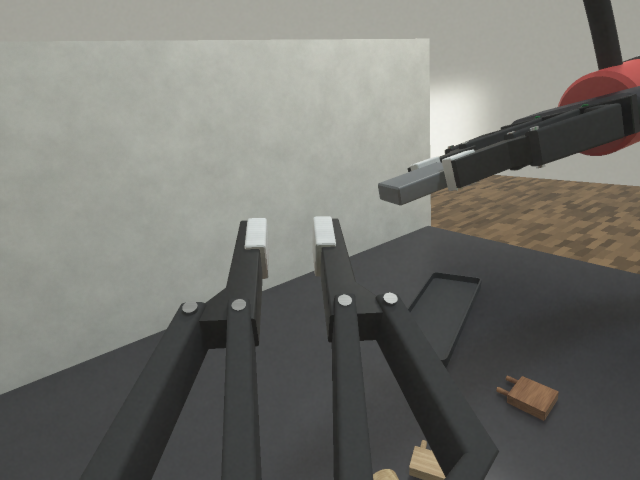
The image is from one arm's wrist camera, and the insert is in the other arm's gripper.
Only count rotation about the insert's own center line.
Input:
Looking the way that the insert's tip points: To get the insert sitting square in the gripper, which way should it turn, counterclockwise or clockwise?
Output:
clockwise
